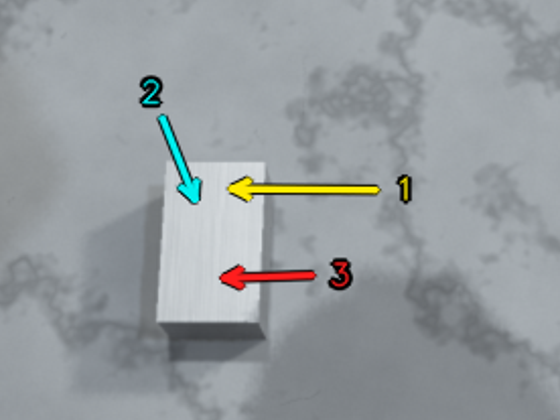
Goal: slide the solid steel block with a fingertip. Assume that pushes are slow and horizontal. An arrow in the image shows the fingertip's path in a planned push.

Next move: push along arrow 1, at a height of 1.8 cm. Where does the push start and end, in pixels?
From [376, 190] to [232, 188]

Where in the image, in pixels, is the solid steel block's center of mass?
[217, 251]

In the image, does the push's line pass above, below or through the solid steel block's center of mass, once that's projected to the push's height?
Above it

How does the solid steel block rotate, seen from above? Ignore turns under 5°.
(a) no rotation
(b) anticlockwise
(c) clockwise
b
